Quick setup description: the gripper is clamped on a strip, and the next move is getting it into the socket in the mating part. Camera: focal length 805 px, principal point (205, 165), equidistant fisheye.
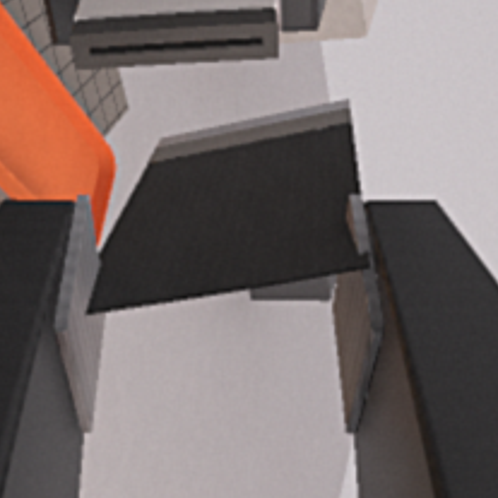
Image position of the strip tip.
(253, 120)
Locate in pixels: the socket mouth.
(174, 46)
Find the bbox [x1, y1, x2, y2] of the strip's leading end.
[164, 99, 346, 141]
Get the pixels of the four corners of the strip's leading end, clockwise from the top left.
(164, 137), (345, 99), (346, 103), (165, 141)
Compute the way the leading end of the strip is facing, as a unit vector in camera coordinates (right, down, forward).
[0.13, -0.36, 0.92]
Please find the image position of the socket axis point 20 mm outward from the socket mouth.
(168, 123)
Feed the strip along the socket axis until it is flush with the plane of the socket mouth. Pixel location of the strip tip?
(249, 41)
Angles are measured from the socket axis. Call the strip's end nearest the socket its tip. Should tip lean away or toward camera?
toward
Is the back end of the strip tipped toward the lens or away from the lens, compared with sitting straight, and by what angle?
Toward the lens, 19.9°
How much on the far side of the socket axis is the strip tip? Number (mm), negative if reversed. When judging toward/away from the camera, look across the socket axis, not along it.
-1.1
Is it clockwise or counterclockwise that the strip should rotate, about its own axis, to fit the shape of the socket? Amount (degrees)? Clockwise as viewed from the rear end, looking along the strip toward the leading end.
clockwise, 12.1 degrees
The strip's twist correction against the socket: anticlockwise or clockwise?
The twist correction is clockwise.
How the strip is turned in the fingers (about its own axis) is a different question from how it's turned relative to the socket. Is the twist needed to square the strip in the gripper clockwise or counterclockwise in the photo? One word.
clockwise
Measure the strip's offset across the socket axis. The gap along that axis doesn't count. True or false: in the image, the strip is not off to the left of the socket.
True
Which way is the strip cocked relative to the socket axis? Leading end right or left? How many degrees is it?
right, 6.9 degrees
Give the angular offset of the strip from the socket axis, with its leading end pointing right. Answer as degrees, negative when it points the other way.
+6.9
